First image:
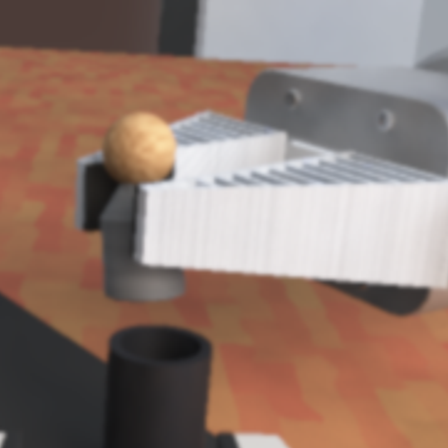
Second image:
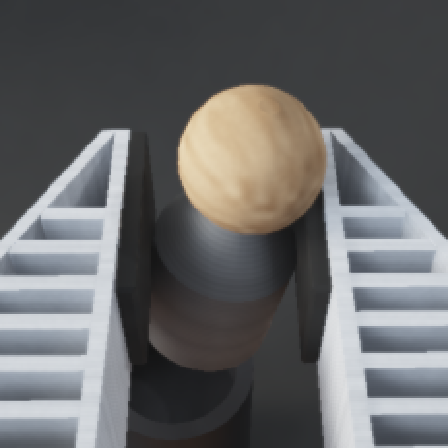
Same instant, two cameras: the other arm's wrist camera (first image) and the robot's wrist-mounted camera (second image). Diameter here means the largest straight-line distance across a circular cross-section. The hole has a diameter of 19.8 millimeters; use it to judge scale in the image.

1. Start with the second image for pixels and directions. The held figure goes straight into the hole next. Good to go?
No. Tilt the held figure's tail end 11.0° to the left, pivoting on its leading end. Shift the held figure 5.0 mm to the left and 1.9 mm nearer to the camera. Then guide it straight in.
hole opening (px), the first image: (160, 344)
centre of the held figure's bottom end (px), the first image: (144, 294)
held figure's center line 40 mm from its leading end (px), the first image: (138, 125)
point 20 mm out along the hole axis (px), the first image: (166, 265)
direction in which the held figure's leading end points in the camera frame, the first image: [0.04, 0.99, 0.16]
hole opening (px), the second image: (175, 366)
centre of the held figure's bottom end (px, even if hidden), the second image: (203, 315)
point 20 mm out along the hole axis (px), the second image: (167, 296)
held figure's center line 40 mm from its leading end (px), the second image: (263, 125)
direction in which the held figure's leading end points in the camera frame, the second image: [-0.20, 0.60, 0.78]
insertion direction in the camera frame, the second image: [0.00, 0.61, 0.79]
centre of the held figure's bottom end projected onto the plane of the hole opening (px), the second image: (205, 354)
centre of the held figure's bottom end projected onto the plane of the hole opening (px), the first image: (141, 338)
